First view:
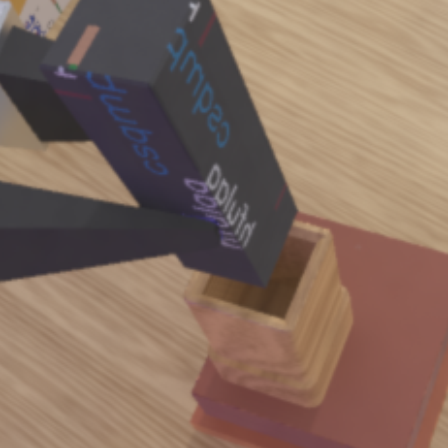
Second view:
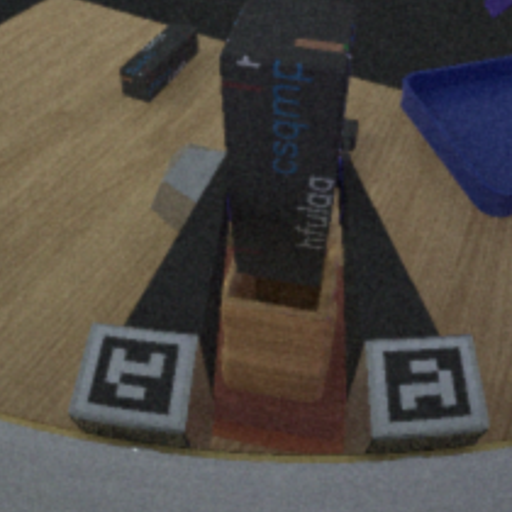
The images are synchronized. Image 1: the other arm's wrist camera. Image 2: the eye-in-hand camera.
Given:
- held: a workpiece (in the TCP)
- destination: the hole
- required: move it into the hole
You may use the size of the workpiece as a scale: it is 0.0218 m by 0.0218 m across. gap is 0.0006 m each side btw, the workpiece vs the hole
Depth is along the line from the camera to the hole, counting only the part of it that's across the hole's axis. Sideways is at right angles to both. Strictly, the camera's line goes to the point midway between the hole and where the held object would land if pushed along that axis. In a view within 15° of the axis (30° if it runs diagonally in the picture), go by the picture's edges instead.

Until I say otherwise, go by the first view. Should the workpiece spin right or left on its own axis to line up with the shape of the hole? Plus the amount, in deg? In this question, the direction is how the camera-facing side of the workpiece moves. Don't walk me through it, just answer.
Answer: left, 1°

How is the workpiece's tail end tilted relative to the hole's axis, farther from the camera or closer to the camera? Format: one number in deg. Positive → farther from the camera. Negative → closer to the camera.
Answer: +3

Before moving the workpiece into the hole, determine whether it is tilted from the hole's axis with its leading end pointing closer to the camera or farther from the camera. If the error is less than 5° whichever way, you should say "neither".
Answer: neither

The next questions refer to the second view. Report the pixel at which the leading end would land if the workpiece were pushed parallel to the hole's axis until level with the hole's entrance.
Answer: (284, 274)

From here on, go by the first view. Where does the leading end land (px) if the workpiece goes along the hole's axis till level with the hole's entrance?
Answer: (251, 264)

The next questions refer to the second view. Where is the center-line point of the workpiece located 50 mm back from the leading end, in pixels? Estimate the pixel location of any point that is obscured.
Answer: (290, 114)

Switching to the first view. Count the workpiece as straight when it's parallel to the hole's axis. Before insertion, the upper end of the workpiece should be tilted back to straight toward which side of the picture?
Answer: Right

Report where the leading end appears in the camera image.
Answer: (242, 240)

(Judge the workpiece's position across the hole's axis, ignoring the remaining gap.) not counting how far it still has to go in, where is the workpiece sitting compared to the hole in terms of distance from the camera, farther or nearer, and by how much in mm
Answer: farther, 0.9 mm

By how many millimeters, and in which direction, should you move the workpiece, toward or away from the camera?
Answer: 0.9 mm toward the camera

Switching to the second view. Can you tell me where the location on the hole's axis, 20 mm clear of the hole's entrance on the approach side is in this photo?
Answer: (285, 224)

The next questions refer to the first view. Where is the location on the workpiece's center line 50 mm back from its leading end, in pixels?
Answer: (167, 108)

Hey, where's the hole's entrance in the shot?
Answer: (258, 264)

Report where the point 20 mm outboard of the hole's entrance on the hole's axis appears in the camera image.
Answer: (243, 225)

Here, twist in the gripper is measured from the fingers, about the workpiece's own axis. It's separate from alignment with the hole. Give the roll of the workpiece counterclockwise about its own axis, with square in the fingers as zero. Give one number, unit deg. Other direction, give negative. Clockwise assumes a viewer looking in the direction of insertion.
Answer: -9

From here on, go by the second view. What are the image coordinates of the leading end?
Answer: (285, 247)

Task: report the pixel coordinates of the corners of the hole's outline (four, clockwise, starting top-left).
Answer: (254, 233), (329, 245), (317, 308), (234, 293)

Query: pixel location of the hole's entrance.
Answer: (284, 269)

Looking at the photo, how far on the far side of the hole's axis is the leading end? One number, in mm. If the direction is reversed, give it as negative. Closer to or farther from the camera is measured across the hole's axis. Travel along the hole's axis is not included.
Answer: -1.8

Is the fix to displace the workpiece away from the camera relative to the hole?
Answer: Yes
